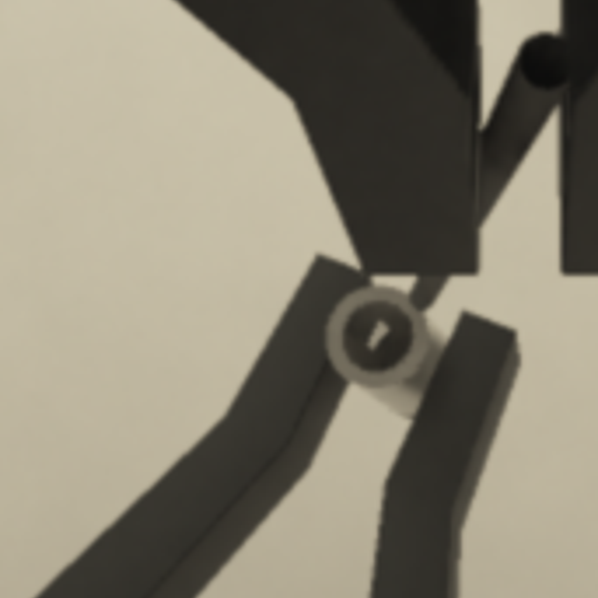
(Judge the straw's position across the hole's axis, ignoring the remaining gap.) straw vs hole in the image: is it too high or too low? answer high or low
high

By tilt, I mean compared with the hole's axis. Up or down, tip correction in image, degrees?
Down 5.4°

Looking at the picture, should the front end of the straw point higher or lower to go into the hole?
lower

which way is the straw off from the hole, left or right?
right

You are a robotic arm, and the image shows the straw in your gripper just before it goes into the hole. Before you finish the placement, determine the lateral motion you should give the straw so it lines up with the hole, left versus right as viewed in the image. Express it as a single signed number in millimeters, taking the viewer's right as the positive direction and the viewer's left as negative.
-6.7 mm

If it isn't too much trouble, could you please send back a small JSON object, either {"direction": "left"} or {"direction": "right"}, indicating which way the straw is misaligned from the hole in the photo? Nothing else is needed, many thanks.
{"direction": "right"}

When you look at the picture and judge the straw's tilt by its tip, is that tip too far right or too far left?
The tip is too far left.
